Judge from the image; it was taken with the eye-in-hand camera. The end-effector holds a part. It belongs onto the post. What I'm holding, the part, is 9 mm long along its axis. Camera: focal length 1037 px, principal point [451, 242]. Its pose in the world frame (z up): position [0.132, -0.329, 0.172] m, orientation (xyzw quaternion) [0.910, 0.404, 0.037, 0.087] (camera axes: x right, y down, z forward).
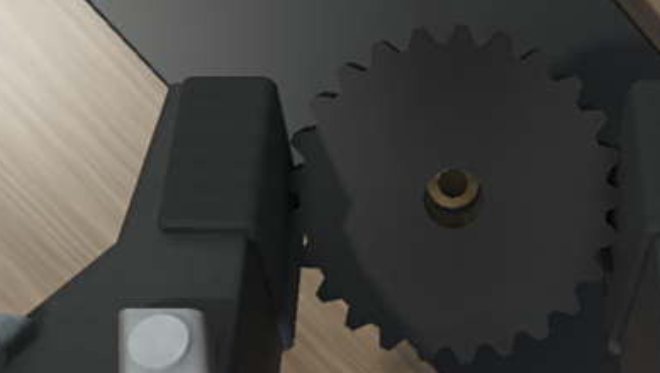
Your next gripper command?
It's lined up and straight, so slide it straight on.
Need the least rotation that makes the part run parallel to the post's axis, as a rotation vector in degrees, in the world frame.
[0, 0, 0]
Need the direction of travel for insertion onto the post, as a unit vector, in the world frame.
[0.00, 0.00, -1.00]
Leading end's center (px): [453, 187]
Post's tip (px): [452, 183]
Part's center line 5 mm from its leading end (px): [453, 194]
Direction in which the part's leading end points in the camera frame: [0.00, -0.19, 0.98]
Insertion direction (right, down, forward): [0.00, -0.19, 0.98]
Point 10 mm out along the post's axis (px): [452, 196]
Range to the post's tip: 11.1 cm
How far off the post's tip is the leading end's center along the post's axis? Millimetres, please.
Hard to tell from nearly end-on: about 0 to 4 mm. A side view would help.
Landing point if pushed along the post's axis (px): [453, 183]
